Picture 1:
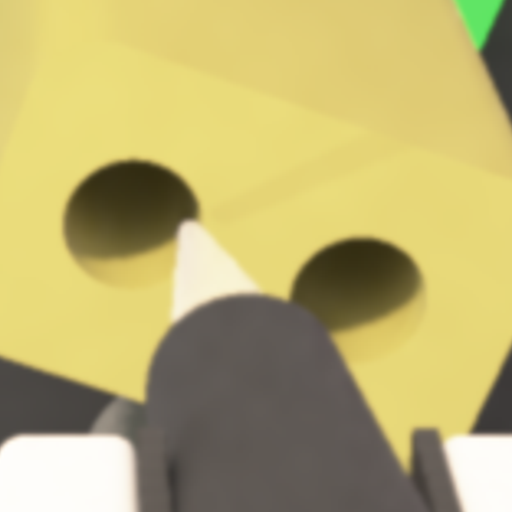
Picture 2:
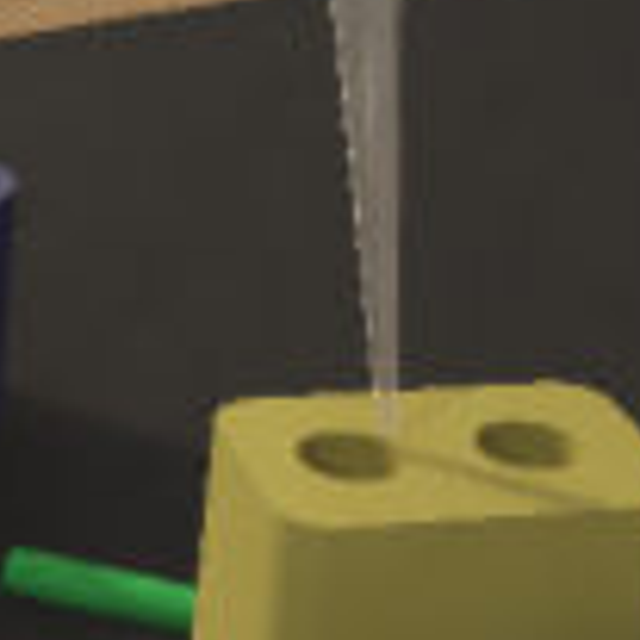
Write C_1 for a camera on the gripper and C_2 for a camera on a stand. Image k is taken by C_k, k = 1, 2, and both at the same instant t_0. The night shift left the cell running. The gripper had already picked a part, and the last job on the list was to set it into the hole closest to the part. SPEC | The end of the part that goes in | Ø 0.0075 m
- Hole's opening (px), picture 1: (132, 224)
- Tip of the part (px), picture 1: (190, 232)
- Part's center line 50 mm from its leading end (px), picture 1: (240, 376)
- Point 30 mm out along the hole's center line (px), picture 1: (148, 416)
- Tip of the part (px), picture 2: (387, 434)
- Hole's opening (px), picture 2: (350, 455)
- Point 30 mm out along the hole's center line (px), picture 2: (391, 129)
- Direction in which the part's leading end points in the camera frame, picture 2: [0.07, 0.97, 0.25]
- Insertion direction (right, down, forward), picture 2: [-0.07, 0.90, 0.43]
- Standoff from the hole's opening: 1.2 mm
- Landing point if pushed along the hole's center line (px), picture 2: (385, 446)
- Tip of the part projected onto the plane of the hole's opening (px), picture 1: (190, 225)

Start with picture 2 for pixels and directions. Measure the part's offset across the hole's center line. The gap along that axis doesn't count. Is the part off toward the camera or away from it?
away

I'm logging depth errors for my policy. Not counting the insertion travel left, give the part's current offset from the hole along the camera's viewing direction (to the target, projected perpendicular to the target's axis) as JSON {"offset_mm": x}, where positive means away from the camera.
{"offset_mm": 2.6}

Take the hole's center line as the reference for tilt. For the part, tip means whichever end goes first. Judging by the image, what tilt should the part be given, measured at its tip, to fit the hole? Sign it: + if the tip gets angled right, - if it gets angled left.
-10°

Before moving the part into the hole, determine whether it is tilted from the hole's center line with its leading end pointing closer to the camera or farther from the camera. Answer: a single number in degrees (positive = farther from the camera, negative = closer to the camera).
-10

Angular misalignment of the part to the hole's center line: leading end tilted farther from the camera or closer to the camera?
Closer
